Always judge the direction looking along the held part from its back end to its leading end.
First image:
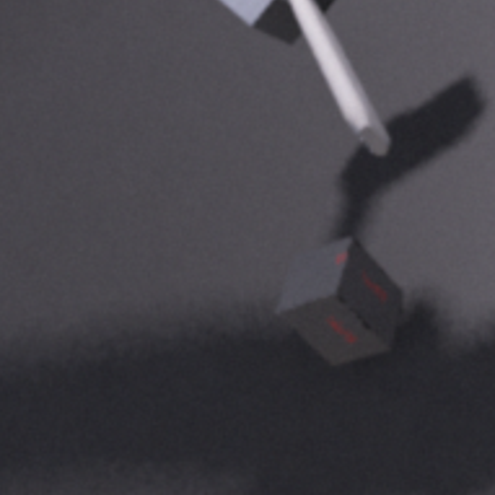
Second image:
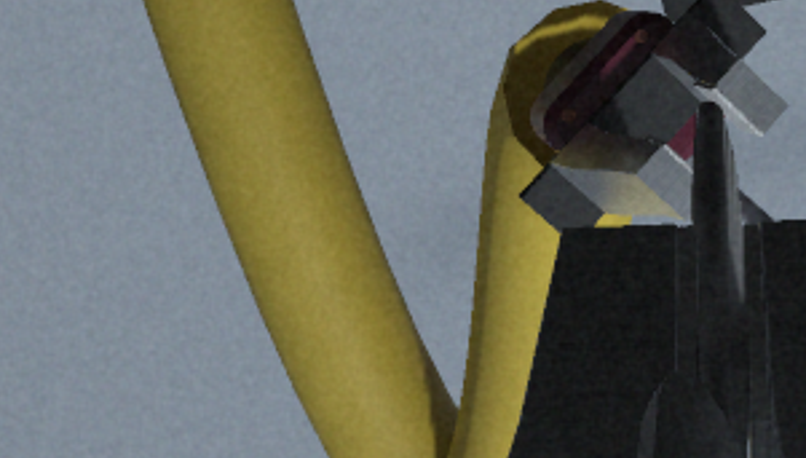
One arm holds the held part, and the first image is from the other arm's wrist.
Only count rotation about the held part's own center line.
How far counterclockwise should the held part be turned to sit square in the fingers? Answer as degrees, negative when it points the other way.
-13.1
